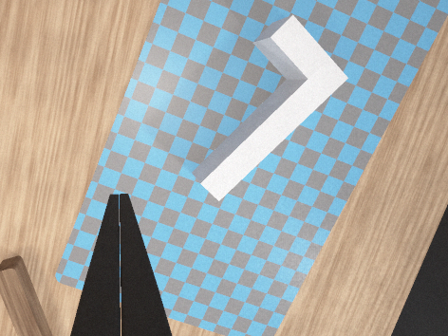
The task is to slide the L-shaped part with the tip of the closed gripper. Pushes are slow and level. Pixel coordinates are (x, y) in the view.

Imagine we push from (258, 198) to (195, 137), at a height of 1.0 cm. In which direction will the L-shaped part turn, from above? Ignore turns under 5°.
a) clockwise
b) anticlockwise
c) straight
a
